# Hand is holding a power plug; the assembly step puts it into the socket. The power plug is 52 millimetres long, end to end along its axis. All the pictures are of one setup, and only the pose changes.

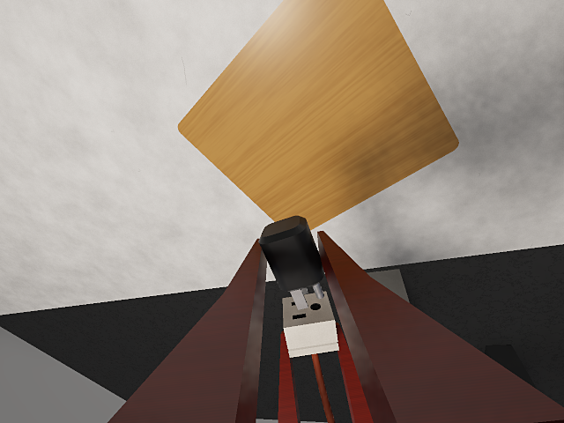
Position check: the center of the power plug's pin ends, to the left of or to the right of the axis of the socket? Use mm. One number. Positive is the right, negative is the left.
4
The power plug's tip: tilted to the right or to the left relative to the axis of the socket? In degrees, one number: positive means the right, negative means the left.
11
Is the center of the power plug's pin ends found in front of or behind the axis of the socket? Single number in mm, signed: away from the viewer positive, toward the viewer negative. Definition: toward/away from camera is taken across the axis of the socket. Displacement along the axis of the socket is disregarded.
-4
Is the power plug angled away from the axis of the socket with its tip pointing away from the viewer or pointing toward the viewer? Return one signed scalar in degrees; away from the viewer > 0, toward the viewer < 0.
1
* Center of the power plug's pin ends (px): (311, 299)
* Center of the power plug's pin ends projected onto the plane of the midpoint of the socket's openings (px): (313, 311)

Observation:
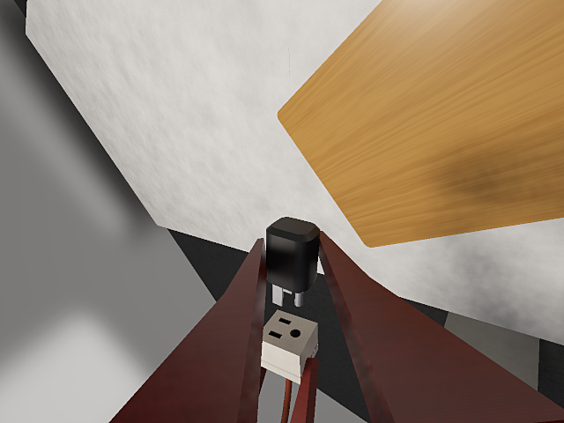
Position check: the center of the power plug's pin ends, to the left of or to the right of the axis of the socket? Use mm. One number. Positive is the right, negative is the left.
3
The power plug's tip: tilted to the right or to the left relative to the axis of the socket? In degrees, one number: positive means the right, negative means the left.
-5
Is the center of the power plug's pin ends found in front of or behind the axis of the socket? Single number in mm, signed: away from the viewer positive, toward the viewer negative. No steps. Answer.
2
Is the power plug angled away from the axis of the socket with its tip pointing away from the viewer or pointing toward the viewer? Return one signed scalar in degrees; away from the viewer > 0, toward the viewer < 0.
2
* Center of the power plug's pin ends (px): (290, 301)
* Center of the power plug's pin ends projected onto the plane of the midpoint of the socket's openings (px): (291, 327)

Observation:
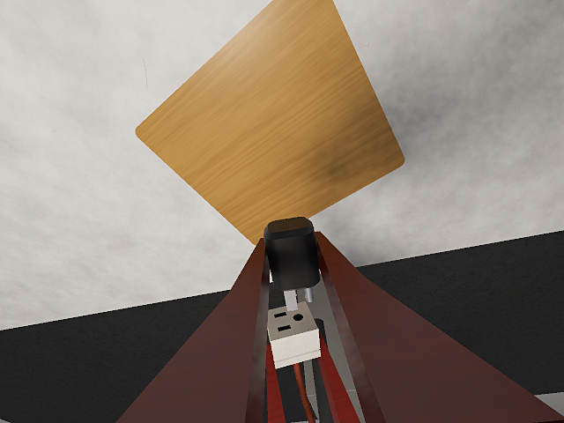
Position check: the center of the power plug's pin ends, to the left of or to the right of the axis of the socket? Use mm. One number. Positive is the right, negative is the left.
8
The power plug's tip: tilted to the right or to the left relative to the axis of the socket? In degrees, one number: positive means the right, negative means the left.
2
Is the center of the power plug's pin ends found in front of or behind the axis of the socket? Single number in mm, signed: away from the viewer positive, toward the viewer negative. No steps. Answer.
-8
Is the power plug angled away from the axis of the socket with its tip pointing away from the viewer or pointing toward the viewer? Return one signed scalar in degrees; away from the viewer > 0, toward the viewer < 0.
0
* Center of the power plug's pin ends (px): (300, 301)
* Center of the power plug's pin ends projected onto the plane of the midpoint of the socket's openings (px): (303, 327)

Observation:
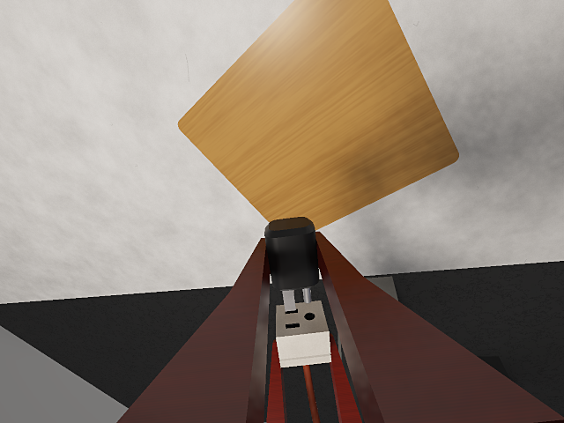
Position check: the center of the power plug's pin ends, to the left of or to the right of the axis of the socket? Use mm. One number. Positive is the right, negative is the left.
0
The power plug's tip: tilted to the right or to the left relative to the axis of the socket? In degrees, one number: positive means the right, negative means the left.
0
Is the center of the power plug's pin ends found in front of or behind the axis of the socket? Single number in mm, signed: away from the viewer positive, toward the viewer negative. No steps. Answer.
0
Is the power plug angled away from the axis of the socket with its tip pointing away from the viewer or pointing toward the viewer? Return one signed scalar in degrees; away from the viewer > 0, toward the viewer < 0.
0
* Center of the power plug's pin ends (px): (298, 302)
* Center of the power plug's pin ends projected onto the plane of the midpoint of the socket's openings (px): (300, 317)
